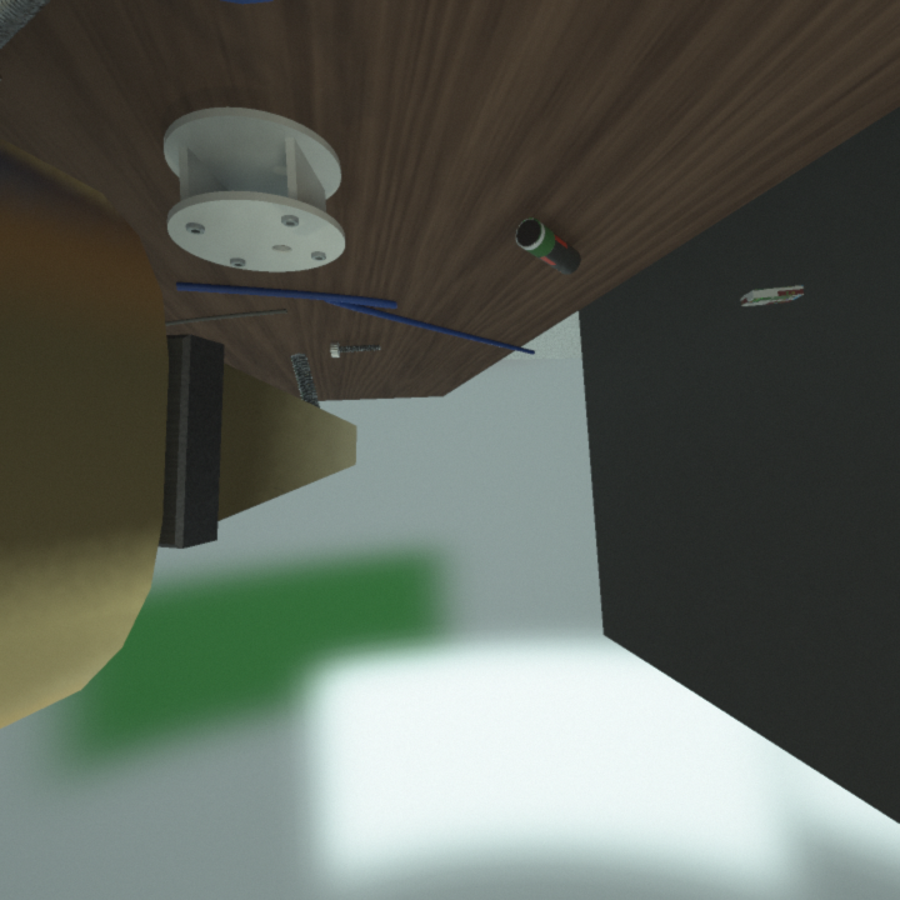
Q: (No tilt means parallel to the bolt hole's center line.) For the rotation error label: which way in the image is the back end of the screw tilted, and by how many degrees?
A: Right, 11°
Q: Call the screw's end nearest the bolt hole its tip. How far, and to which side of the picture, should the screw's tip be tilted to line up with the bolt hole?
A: 11° to the right
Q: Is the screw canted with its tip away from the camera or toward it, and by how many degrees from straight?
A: Tip away from the camera, 6°
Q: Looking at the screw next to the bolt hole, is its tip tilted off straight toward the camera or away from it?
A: Its tip is tilted off away from the camera.
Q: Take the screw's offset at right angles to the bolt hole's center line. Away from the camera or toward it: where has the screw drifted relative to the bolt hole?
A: Toward it
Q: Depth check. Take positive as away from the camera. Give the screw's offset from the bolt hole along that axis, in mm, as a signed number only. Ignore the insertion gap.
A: -2.7
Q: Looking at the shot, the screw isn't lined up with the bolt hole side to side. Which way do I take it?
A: Left
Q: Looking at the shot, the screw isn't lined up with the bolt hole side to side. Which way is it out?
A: Right
